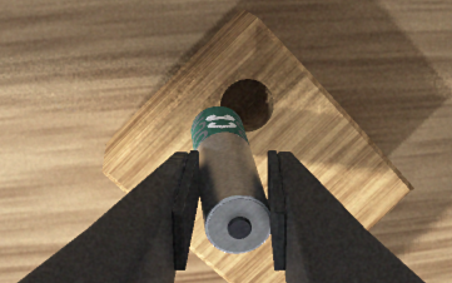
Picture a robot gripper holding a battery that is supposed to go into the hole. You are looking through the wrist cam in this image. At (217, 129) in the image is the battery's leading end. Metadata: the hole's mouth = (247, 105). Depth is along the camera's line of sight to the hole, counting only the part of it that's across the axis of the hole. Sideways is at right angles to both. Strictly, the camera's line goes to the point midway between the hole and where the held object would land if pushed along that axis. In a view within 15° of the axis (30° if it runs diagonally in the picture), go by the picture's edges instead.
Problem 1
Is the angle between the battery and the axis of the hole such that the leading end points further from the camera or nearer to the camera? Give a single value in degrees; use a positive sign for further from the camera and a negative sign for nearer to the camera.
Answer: -6.5

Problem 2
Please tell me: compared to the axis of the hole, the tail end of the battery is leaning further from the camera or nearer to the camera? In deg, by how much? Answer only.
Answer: further, 6.5°

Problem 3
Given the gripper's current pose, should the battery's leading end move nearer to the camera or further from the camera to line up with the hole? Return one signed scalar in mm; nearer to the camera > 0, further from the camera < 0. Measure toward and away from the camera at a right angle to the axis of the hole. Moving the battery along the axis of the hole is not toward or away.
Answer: 1

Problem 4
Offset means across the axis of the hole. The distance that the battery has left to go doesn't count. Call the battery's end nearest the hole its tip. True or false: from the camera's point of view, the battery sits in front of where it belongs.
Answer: False
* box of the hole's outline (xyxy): [220, 79, 273, 131]
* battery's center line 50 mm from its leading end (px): (239, 226)
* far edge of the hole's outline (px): (259, 128)
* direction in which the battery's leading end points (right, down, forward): [-0.13, -0.44, 0.89]
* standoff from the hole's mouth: 3 mm
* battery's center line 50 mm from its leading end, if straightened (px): (246, 194)
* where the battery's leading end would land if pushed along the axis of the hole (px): (215, 126)
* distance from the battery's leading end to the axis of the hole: 10 mm
